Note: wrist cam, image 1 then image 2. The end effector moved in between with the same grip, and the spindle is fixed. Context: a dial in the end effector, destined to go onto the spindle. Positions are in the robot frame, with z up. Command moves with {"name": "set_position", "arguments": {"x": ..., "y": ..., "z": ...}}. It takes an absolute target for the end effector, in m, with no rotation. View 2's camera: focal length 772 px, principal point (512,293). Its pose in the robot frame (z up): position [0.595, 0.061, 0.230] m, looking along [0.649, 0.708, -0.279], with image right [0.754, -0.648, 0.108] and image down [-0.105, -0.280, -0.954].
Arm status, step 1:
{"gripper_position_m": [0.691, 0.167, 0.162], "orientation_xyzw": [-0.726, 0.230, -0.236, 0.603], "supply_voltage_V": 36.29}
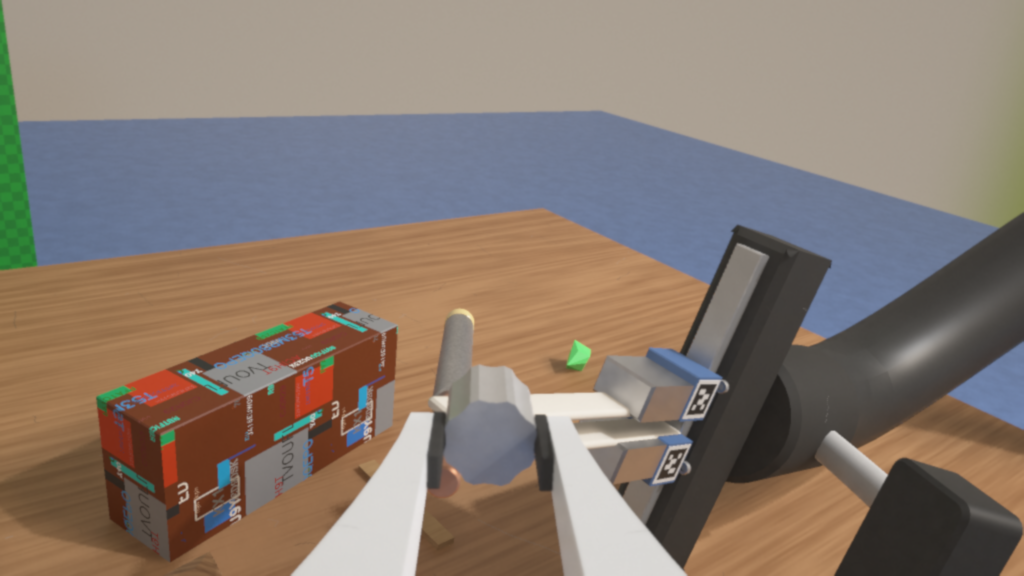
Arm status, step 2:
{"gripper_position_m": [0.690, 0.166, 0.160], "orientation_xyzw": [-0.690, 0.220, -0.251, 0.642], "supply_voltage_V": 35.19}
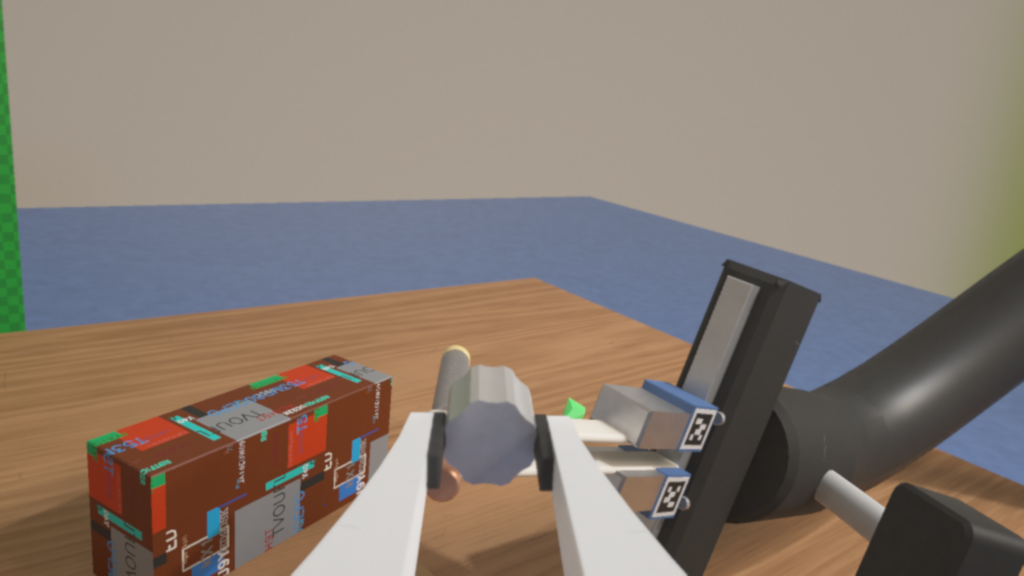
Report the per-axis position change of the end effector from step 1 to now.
[-0.001, -0.001, -0.002]
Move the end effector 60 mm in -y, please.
{"name": "set_position", "arguments": {"x": 0.690, "y": 0.106, "z": 0.160}}
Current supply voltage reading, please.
35.19 V
